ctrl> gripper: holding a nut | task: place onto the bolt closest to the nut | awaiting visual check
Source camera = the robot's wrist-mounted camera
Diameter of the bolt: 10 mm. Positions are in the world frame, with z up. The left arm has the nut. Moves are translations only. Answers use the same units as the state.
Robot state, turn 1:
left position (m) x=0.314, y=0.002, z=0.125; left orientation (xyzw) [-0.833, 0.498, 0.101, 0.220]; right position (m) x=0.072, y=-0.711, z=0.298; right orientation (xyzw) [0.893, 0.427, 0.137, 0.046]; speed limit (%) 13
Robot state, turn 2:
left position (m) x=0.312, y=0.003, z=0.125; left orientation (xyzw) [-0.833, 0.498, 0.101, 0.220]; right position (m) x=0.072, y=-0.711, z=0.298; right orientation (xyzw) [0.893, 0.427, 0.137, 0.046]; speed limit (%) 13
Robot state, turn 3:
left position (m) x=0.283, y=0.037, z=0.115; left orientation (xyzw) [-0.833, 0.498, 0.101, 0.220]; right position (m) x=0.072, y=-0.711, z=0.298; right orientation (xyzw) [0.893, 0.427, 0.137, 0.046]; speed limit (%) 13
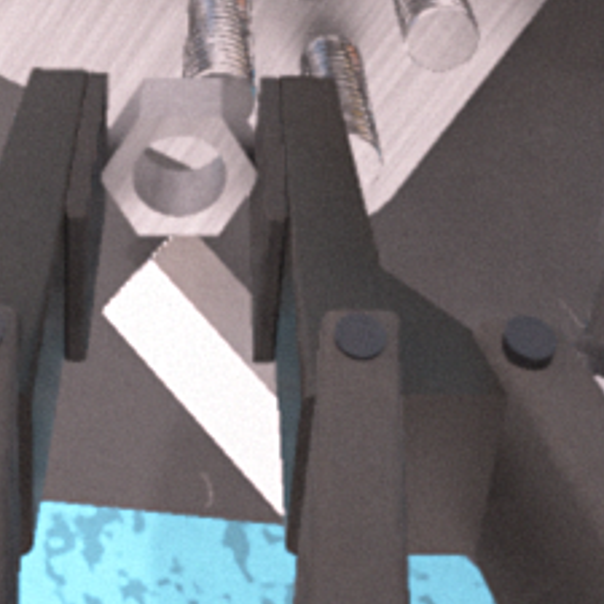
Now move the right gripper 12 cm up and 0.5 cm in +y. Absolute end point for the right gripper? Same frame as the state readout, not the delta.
x=0.072, y=-0.706, z=0.418
